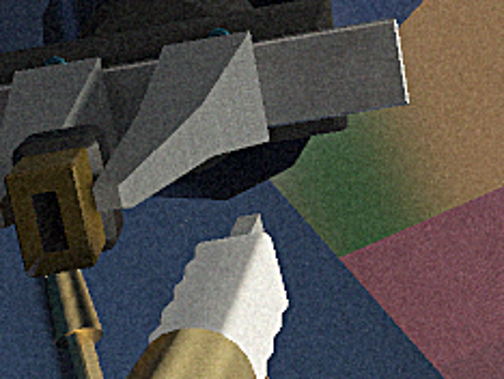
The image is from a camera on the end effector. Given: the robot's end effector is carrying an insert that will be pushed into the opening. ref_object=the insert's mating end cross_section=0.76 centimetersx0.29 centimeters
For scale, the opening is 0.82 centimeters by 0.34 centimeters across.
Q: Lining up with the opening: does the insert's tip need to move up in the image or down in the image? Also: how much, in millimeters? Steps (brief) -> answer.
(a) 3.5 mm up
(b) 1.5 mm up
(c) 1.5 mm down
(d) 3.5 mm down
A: Tip at [256, 241], opening at [49, 222]
Gap along the axis ≈ 4.8 mm
Pushed straight in, it lands at [255, 232]
Its miss has a component of 11.1 px down in the image
Scale that way ≈ 7.3 px/mm
Offset = 11.1 / 7.3 = 1.5 mm
Final answer: b

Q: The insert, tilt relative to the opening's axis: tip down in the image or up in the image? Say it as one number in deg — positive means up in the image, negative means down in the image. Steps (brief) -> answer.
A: Tip at [256, 241]
30 mm back along its center line: [211, 349]
If it were straight, that would be at [257, 312]
The difference has a component of 38.1 px down in the image
At about 8.85 px/mm, that's 38.1 / 8.85 = 4.3 mm
Its tail end leans asin(4.3 / 30) = 8° that way, so its tip points up in the image
Final answer: 8

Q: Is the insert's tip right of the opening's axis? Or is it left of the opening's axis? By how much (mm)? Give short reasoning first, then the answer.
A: Tip at [256, 241], opening at [49, 222]
Gap along the axis ≈ 4.8 mm
Pushed straight in, it lands at [255, 232]
Its miss has a component of 205.7 px right
Scale that way ≈ 7.54 px/mm
Offset = 205.7 / 7.54 = 27.3 mm
Final answer: right, 27.3 mm

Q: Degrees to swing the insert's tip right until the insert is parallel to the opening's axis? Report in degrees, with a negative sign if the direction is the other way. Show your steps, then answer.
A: Tip at [256, 241]
30 mm back along its center line: [211, 349]
If it were straight, that would be at [257, 312]
The difference has a component of 45.9 px left
At about 9.31 px/mm, that's 45.9 / 9.31 = 4.9 mm
Its tail end leans asin(4.9 / 30) = 9° that way, so its tip points right
Final answer: -9
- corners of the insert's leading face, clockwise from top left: [238, 216], [259, 212], [273, 265], [252, 269]
